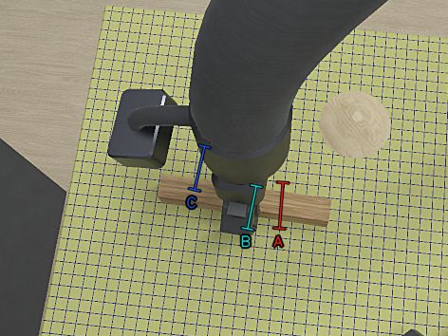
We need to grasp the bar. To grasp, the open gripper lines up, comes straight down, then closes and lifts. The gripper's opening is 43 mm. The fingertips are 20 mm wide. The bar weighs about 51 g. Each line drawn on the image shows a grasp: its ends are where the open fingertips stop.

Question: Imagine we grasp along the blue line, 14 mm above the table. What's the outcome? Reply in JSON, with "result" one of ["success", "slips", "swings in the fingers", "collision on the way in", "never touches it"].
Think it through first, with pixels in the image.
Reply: Open fingertips: [194, 189] and [204, 146]
Way in: a finger hits the bar at [202, 196].
Answer: {"result": "collision on the way in"}
